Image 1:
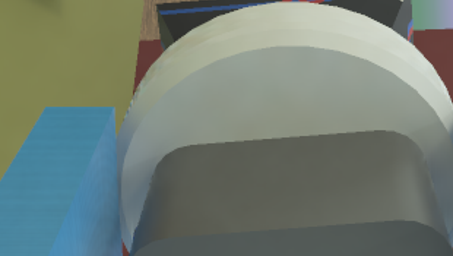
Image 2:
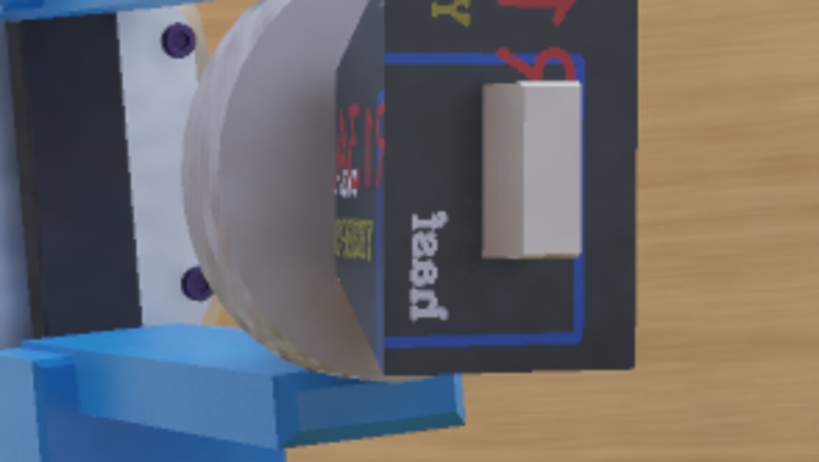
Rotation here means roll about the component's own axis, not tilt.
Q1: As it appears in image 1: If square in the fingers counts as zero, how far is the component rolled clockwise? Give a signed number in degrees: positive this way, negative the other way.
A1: -5
